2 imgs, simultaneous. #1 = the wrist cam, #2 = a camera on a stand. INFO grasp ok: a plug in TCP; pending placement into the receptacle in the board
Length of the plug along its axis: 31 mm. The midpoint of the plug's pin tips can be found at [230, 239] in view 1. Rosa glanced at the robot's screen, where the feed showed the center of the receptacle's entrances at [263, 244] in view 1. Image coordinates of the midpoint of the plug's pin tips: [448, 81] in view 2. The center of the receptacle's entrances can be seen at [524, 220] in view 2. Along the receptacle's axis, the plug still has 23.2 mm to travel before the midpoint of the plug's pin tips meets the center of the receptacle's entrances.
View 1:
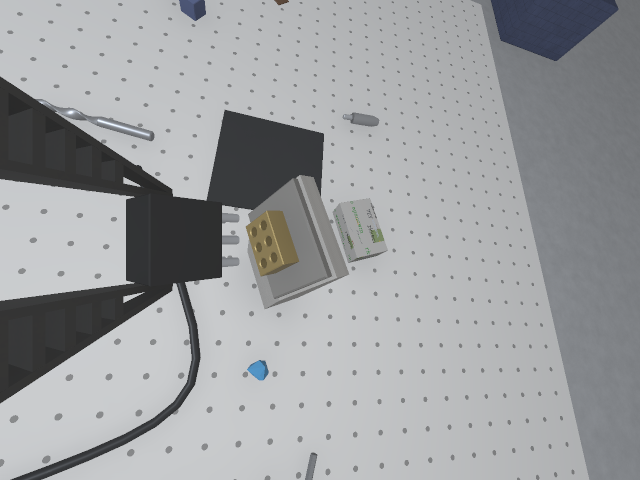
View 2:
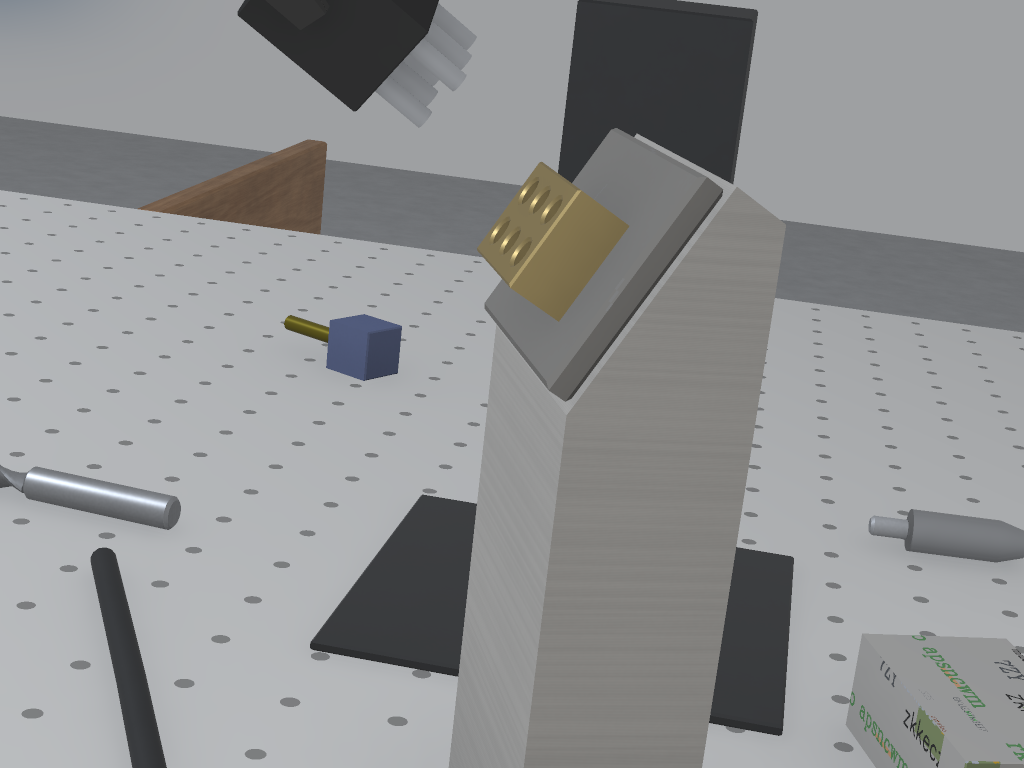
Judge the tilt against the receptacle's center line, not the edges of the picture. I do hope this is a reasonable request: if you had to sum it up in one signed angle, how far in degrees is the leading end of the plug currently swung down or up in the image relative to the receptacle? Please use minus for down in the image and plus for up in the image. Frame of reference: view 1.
-4°
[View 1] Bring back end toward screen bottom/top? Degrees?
Toward screen bottom, 4°
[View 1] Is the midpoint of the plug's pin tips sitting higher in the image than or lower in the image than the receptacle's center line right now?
higher
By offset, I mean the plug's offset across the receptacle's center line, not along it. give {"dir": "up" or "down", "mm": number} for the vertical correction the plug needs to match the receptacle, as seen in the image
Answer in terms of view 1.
{"dir": "down", "mm": 3}
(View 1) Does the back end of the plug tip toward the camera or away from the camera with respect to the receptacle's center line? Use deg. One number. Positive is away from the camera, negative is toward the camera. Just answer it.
-3
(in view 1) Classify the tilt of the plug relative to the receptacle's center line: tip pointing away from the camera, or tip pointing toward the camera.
away
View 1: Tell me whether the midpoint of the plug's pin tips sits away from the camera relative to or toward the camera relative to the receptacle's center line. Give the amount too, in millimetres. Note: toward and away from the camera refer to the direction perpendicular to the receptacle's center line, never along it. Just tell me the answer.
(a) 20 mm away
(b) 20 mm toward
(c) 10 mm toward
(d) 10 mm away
c
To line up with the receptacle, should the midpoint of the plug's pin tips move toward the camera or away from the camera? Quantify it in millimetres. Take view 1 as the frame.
away, 10 mm
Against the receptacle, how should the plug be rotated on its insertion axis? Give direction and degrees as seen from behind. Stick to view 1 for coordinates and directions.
Anticlockwise 22°
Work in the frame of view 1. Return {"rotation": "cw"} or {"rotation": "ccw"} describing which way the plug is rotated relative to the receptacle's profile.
{"rotation": "cw"}
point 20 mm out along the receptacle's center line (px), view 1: [224, 248]
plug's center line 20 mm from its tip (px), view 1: [176, 239]
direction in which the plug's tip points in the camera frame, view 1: [0.60, 0.00, 0.80]
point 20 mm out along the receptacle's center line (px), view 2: [424, 148]
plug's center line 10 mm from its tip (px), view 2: [398, 38]
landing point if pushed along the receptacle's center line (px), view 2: [564, 167]
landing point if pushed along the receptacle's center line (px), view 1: [276, 236]
